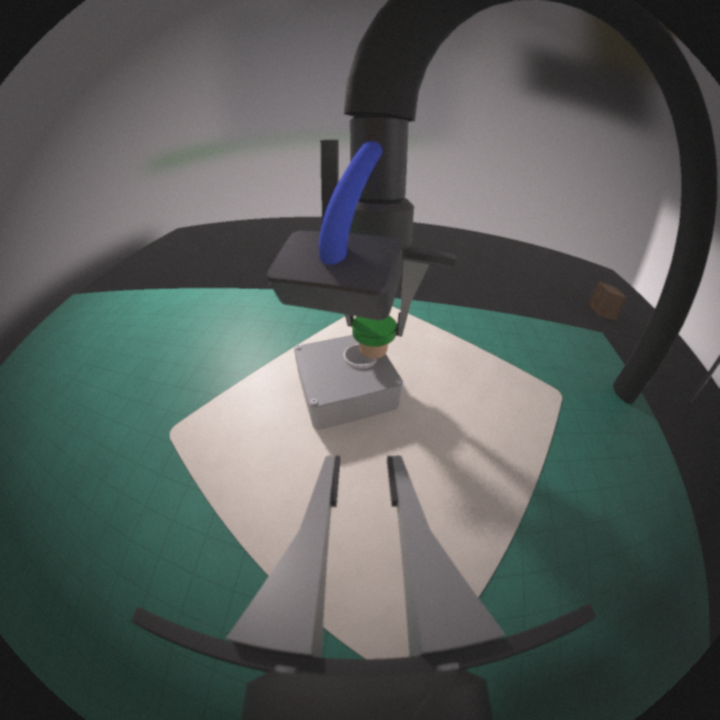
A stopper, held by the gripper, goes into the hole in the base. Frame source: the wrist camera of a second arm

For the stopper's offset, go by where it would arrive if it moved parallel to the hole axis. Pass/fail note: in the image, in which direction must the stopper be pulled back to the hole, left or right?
Left
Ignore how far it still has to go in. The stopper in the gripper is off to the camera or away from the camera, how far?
Away from the camera, 7 mm.
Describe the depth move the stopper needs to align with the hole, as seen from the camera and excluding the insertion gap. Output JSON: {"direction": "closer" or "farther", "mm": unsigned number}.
{"direction": "closer", "mm": 7}
